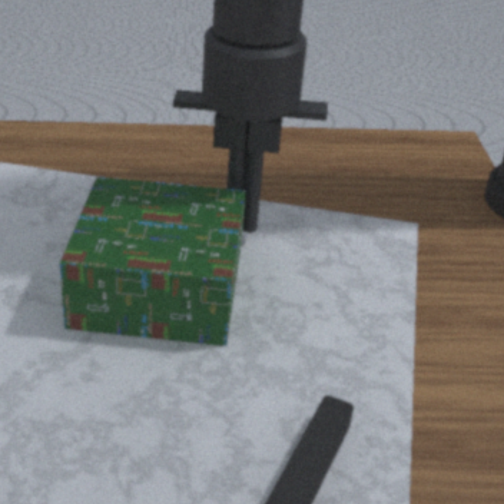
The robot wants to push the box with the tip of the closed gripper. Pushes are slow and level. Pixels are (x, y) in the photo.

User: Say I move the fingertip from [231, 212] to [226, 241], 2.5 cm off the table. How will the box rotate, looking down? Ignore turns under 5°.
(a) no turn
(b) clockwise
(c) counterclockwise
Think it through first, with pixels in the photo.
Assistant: In the photo, it goes mostly down.
The center of mass is at [158, 257].
The push's line passes right of the center of mass.
Pushing down, right of the center of mass, turns it clockwise.
Answer: b
